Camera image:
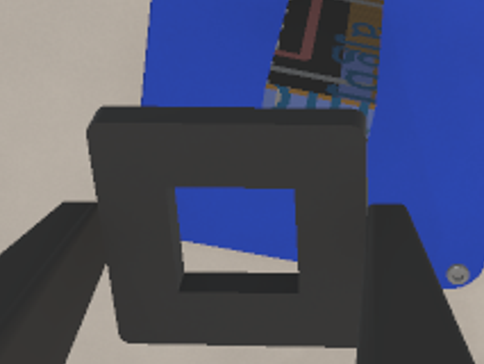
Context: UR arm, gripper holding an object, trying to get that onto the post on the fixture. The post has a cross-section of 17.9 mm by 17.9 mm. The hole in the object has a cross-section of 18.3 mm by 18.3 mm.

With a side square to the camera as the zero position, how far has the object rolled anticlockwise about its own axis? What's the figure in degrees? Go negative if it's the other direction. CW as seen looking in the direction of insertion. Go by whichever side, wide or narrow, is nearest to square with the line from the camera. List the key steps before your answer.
Across its leading end, its midline runs from (111, 220) to (368, 224)
Square to the camera, that would run from (111, 190) to (363, 253)
So it's rolled about 16° anticlockwise
Answer: 16
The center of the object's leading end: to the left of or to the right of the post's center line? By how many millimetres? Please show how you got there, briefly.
Leading end at (239, 222), post at (311, 142)
Gap along the axis ≈ 21.0 mm
Pushed straight on, it lands at (256, 154)
Its miss has a component of 51.4 px to the left
Scale that way ≈ 6.08 px/mm
Offset = 51.4 / 6.08 = 8.5 mm
Answer: 8.5 mm left
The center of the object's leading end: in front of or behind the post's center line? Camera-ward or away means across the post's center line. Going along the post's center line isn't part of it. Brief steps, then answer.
Leading end at (239, 222), post at (311, 142)
Gap along the axis ≈ 21.0 mm
Pushed straight on, it lands at (256, 154)
Its miss has a component of 23.3 px away from the viewer
Scale that way ≈ 5.29 px/mm
Offset = 23.3 / 5.29 = 4.4 mm
Answer: Behind
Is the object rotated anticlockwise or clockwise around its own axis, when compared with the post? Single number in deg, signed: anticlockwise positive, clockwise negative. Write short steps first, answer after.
Across its leading end, its midline runs from (111, 220) to (368, 224)
Matched to the post, that would run from (110, 198) to (365, 245)
So it's rolled about 12° anticlockwise
Answer: 12
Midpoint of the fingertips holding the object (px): (236, 230)
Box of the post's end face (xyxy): [250, 83, 375, 197]
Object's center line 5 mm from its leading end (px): (234, 240)
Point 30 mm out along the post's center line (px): (294, 243)
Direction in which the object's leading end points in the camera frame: [0.04, -0.54, 0.84]
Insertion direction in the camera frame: [0.04, -0.54, 0.84]
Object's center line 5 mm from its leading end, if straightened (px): (234, 240)
